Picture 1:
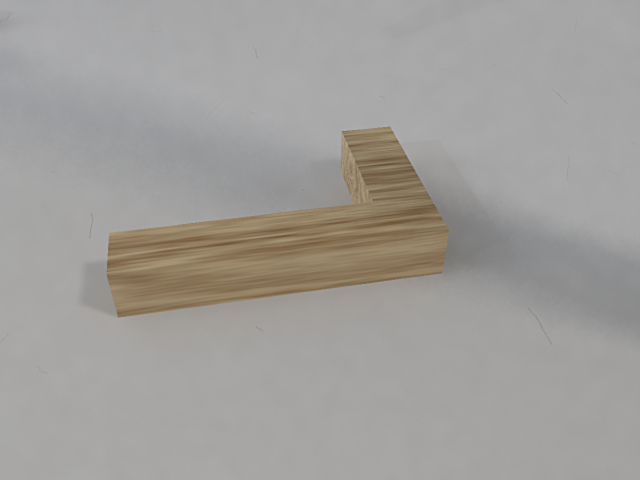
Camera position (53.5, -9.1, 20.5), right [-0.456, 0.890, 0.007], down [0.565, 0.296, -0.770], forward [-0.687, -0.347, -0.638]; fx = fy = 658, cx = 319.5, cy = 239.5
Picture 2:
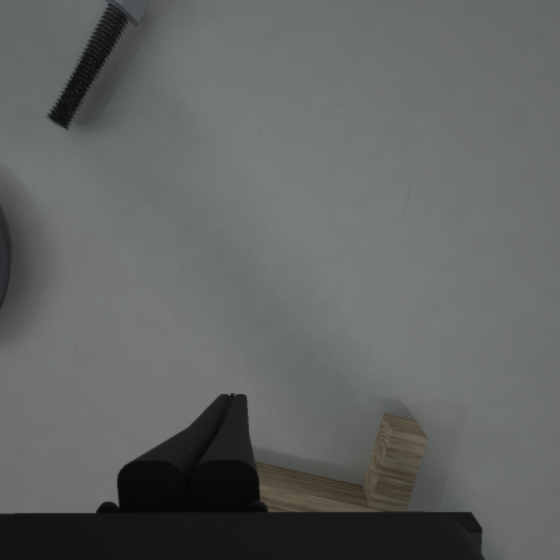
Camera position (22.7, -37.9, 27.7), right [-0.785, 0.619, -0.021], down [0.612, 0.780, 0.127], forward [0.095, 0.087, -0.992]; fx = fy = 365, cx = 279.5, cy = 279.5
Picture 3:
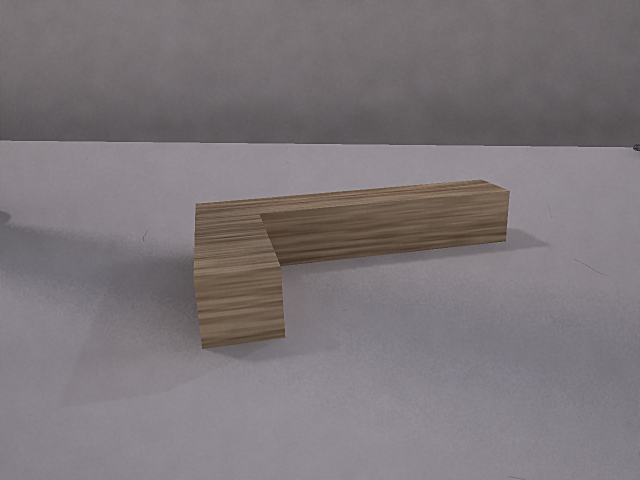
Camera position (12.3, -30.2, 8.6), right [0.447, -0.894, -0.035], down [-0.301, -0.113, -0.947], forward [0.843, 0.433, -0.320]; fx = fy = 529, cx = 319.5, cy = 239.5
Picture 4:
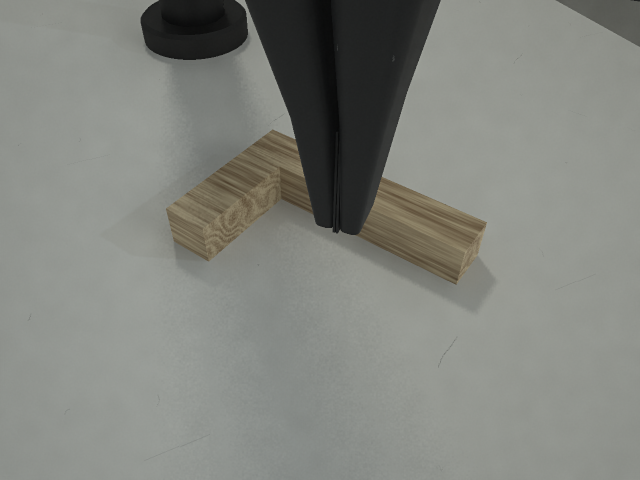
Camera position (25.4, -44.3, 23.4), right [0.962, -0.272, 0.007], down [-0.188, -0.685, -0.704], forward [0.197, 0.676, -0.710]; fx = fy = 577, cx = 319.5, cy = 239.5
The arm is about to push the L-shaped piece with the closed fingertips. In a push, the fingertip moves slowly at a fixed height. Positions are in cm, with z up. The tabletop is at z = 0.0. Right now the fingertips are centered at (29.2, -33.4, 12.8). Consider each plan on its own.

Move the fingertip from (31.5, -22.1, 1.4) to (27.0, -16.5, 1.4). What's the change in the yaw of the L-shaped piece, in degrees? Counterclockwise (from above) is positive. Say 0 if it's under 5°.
-9

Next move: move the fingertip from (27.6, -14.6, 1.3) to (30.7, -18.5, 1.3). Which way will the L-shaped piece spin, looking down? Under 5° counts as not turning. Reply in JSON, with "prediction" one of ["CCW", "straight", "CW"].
{"prediction": "straight"}

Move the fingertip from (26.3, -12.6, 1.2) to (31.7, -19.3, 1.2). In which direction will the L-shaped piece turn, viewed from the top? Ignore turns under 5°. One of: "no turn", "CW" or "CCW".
no turn

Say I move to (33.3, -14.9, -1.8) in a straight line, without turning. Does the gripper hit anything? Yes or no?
Yes

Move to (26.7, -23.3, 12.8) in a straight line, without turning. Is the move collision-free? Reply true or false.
true

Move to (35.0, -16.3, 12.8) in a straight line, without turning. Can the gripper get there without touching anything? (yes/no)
yes

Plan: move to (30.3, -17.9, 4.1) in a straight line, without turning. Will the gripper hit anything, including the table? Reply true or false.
false
